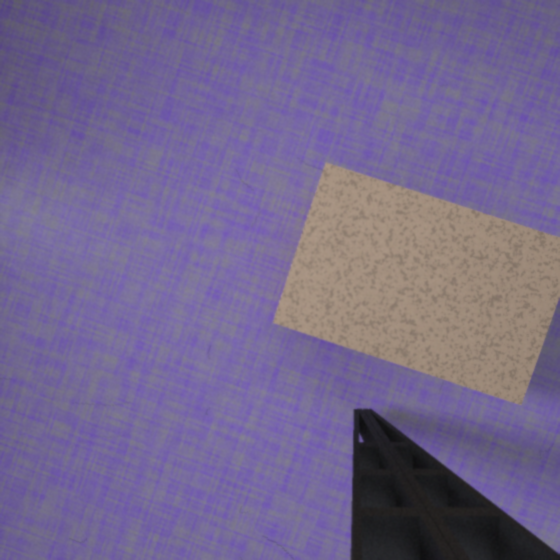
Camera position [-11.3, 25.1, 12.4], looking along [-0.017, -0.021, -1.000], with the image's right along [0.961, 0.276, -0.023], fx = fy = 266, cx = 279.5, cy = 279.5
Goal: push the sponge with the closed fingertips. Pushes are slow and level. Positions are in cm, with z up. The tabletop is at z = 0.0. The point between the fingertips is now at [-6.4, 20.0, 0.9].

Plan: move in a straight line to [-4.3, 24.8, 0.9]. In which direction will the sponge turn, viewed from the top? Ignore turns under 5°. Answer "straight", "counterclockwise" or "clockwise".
counterclockwise

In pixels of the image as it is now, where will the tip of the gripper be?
[441, 325]
